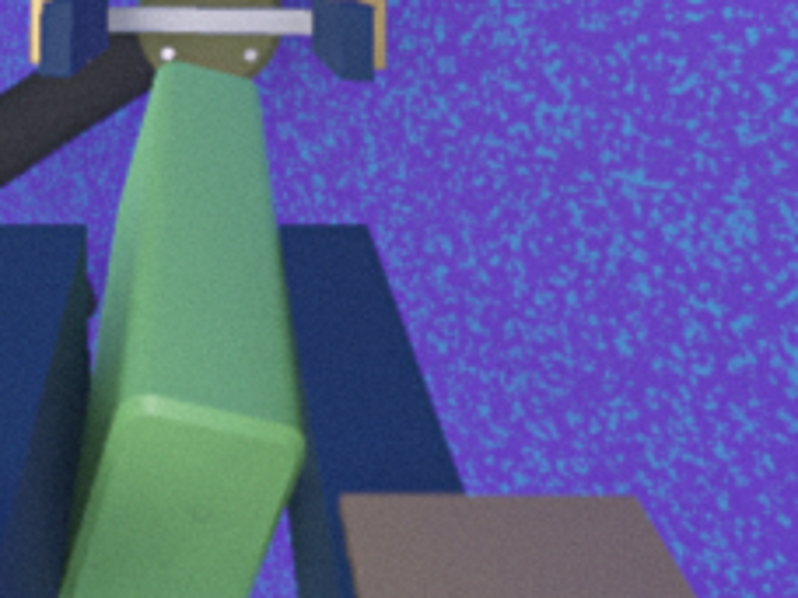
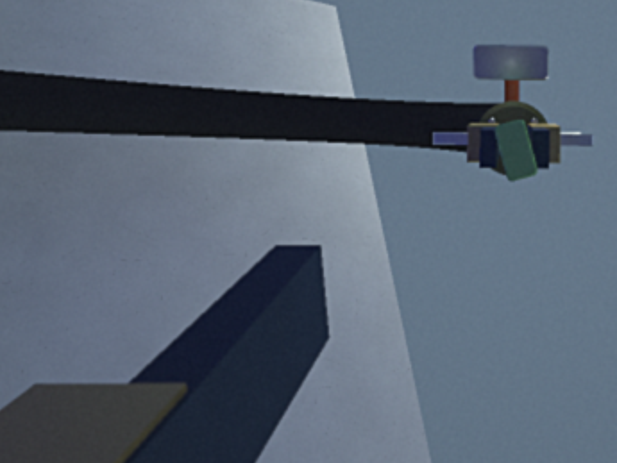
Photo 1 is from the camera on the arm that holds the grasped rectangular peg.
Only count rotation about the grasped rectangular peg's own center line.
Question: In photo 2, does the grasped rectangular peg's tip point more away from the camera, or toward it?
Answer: toward

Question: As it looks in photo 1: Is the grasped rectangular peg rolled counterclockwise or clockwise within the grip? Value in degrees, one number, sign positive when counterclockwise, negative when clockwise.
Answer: -16

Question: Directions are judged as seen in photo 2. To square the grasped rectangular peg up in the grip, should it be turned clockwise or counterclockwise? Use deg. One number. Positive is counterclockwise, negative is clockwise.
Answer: -16

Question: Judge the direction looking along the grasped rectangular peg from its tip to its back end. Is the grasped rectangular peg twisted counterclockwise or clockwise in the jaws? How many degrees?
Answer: 16° counterclockwise
